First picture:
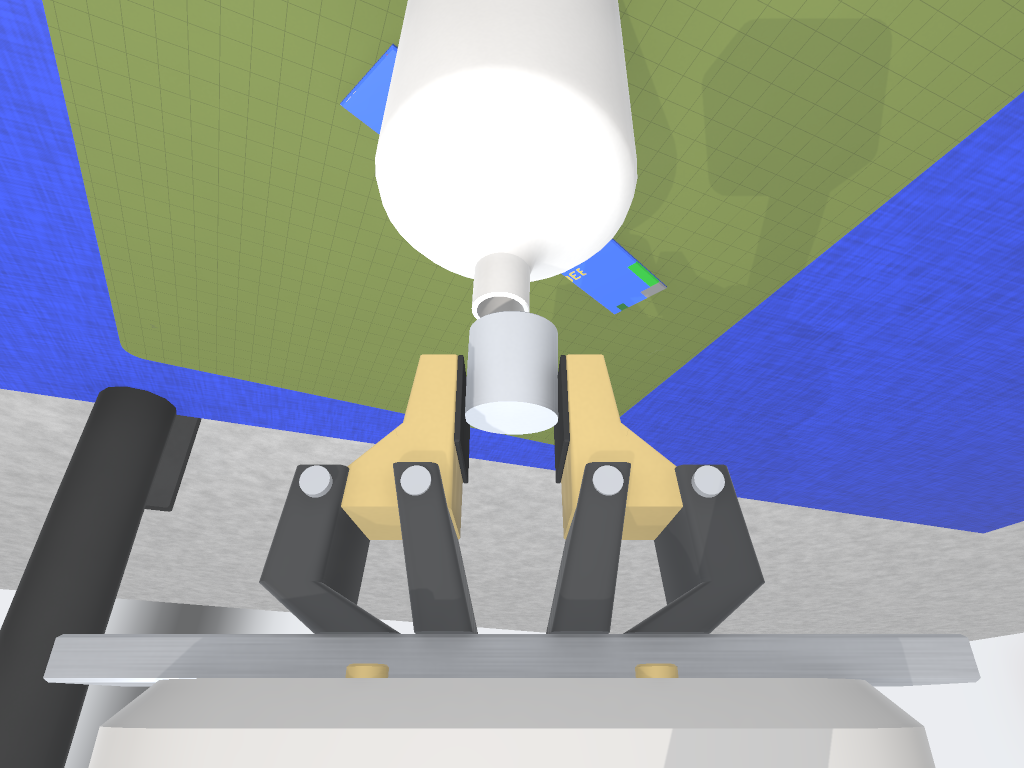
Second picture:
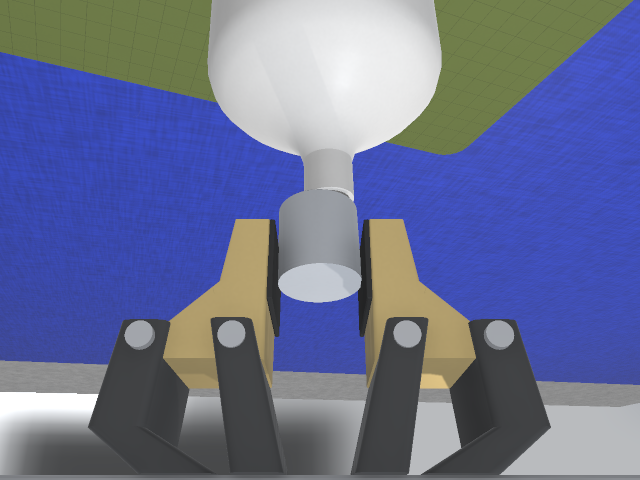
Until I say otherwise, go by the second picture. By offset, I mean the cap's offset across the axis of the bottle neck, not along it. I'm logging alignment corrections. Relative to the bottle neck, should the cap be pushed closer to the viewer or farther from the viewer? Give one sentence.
It should be pushed farther from the viewer.
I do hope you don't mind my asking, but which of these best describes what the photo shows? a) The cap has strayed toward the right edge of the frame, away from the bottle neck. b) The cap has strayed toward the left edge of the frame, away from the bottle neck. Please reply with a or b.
b
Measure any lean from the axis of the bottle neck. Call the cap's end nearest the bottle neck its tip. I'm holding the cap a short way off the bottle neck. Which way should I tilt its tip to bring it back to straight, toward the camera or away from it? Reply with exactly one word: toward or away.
toward
